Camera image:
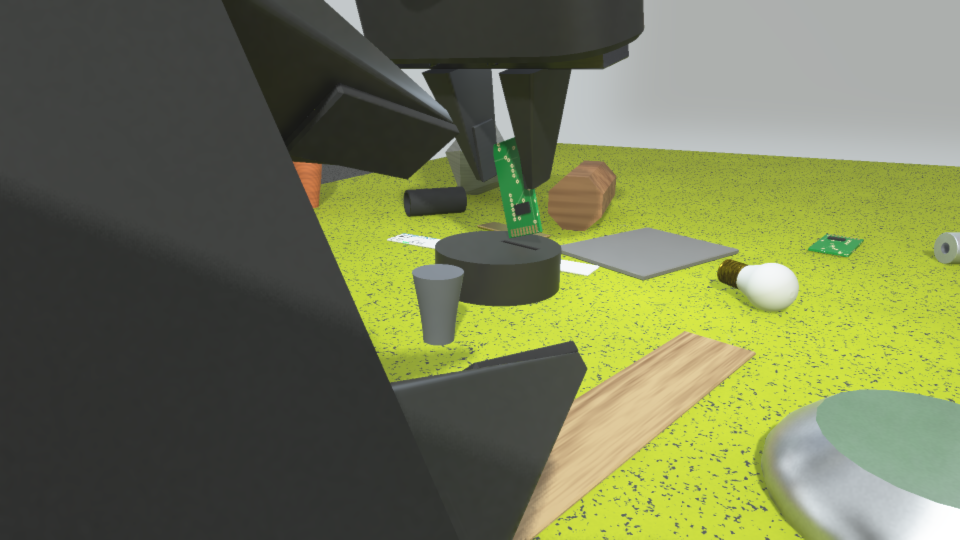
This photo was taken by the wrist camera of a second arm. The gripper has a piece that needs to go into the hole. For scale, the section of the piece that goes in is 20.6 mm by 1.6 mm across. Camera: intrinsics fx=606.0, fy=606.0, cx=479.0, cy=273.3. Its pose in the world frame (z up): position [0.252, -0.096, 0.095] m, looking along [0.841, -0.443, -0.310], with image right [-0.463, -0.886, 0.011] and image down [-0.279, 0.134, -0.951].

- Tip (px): (525, 235)
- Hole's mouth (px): (519, 244)
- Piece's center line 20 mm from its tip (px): (517, 193)
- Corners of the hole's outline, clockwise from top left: (499, 241), (503, 240), (539, 248), (535, 250)
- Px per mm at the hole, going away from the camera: 0.6
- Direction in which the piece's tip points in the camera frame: [0.19, 0.98, 0.05]
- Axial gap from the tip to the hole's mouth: 4.3 mm
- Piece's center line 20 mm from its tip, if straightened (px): (527, 193)
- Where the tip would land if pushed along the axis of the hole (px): (525, 244)
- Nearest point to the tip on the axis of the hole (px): (519, 236)

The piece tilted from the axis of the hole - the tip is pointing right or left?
Right

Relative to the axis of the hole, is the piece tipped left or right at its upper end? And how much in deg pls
13° left

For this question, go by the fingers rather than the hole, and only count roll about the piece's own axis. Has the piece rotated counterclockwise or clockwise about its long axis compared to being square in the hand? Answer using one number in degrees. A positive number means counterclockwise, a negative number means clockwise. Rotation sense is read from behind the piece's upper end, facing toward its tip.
-3

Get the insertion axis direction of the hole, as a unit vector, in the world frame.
[0.00, 0.00, -1.00]

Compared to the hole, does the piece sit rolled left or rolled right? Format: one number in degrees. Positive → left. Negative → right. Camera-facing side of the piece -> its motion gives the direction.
+2

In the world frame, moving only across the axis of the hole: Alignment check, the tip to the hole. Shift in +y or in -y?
+y

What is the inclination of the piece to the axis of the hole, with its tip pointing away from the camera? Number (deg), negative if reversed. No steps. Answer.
-14

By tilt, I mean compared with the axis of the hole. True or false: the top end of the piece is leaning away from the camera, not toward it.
True

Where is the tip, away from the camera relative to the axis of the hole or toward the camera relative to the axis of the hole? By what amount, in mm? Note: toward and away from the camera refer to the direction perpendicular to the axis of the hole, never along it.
1.8 mm away

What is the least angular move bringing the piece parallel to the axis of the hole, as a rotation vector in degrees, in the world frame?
[3, -19, 0]
